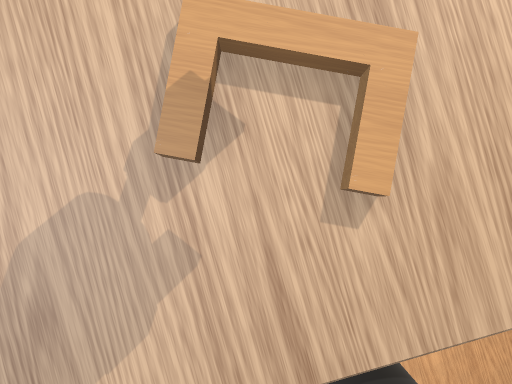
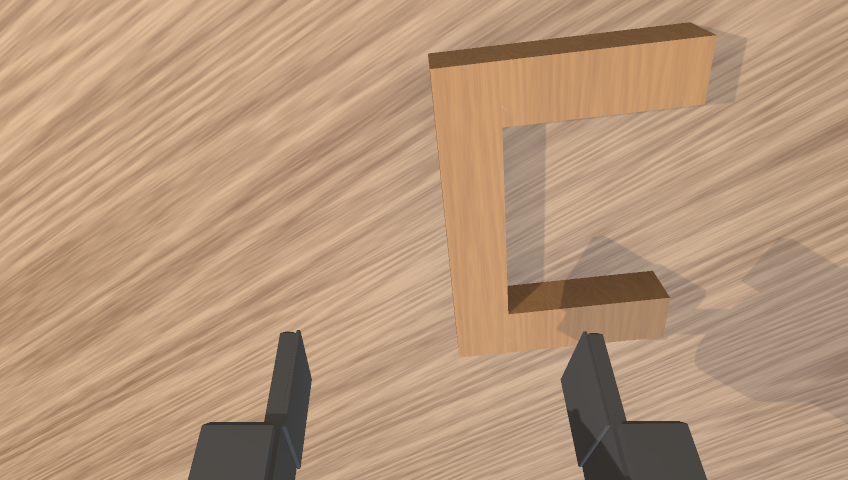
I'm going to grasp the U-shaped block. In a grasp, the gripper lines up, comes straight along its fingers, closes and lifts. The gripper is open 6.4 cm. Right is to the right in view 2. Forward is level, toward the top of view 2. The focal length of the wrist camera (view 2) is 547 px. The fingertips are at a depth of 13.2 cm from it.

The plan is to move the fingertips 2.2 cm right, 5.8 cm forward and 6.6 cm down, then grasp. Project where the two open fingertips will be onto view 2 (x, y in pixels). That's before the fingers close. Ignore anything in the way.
(396, 36) and (619, 42)

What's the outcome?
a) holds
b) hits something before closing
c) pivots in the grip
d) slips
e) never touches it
e

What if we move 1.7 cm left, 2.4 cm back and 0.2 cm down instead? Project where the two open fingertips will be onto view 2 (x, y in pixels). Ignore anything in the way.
(253, 417) and (492, 416)

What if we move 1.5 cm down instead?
(315, 315) and (556, 316)

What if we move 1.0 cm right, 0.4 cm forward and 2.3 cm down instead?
(354, 282) and (588, 284)

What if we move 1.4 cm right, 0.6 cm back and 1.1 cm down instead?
(368, 343) and (608, 344)

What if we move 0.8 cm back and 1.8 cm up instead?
(298, 442) and (586, 441)

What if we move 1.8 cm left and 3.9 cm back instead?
(256, 457) and (486, 456)
